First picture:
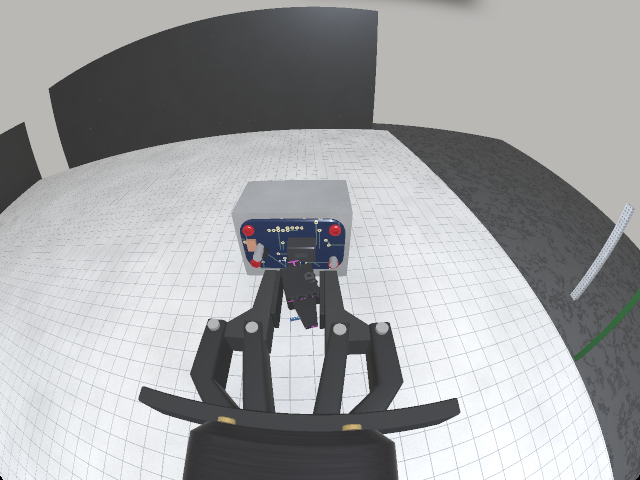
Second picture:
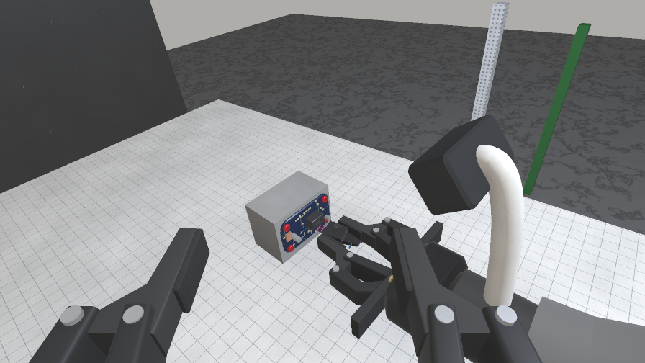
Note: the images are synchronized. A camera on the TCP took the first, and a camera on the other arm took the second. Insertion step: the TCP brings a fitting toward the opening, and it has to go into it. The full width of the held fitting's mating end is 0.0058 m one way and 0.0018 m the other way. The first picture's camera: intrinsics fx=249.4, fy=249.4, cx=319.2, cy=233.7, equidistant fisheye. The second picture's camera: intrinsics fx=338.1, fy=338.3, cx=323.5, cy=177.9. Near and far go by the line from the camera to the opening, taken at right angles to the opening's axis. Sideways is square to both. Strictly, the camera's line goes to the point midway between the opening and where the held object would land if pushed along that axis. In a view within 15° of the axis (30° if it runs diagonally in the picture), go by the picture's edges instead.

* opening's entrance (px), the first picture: (301, 255)
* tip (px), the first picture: (293, 262)
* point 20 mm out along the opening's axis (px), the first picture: (298, 286)
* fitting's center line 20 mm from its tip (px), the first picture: (302, 296)
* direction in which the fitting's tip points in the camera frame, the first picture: [-0.27, -0.67, 0.69]
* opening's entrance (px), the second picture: (318, 222)
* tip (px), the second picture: (318, 227)
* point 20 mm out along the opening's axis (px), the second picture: (337, 233)
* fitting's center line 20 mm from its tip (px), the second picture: (341, 236)
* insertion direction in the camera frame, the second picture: [-0.73, -0.35, 0.58]
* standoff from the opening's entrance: 3.6 mm
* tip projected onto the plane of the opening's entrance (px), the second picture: (315, 225)
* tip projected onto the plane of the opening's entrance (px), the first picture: (294, 257)

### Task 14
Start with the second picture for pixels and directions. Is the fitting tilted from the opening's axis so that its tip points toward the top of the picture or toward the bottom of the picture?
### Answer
down

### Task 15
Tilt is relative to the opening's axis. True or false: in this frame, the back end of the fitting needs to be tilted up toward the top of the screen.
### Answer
False

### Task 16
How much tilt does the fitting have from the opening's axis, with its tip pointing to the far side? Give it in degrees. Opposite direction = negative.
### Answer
-14

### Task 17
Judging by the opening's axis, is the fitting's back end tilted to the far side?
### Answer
yes

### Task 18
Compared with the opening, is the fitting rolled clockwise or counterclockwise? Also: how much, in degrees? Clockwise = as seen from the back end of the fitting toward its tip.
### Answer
0°
